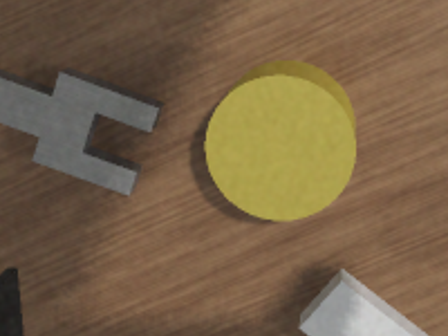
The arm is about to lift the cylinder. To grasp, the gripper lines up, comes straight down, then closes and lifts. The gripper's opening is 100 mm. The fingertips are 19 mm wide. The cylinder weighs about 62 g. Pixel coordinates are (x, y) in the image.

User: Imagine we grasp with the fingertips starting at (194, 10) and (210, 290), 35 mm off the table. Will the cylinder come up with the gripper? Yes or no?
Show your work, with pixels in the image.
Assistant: Way in: clear.
Between the pads: nothing. They close 3 mm short of it.
Answer: No
